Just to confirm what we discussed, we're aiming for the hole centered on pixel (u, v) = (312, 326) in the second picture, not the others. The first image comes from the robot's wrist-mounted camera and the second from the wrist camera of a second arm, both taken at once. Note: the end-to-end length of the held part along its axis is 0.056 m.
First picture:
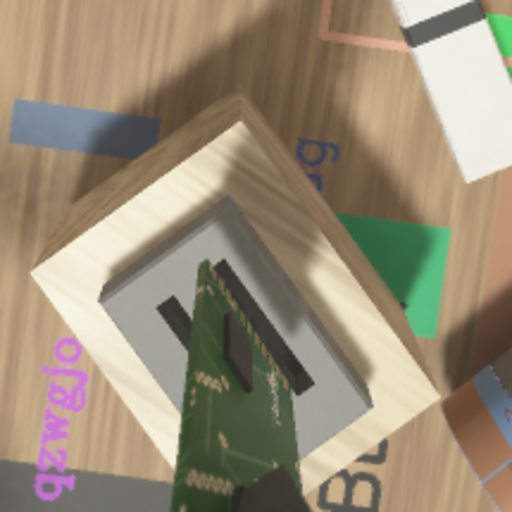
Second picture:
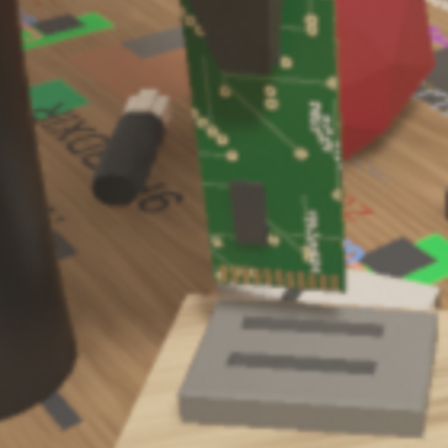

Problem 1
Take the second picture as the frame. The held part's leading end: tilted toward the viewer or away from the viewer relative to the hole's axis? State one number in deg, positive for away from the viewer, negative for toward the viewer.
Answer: 0
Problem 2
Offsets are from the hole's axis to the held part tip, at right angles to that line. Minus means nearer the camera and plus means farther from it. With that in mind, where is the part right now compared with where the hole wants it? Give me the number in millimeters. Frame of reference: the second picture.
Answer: +1.8 mm
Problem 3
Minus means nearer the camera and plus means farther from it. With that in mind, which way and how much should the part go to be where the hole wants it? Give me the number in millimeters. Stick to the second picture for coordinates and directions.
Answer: -1.8 mm
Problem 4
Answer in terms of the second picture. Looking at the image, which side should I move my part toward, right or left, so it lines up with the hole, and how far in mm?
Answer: Right, 5.1 mm
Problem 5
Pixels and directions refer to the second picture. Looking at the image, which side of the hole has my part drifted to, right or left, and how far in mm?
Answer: Left, 5.1 mm
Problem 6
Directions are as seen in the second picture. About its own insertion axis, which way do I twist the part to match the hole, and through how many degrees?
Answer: Counterclockwise, through 3 degrees.
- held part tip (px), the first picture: (244, 324)
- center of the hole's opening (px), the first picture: (260, 327)
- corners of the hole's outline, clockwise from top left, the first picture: (206, 271), (224, 258), (315, 383), (297, 397)
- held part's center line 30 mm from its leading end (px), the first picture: (246, 444)
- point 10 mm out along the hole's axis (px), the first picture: (262, 359)
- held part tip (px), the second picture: (280, 286)
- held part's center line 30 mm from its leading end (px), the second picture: (268, 138)
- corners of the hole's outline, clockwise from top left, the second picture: (244, 315), (385, 324), (382, 337), (239, 328)
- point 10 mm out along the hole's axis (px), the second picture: (309, 282)
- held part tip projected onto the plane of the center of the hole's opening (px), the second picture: (284, 323)
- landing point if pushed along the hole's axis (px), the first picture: (244, 299)
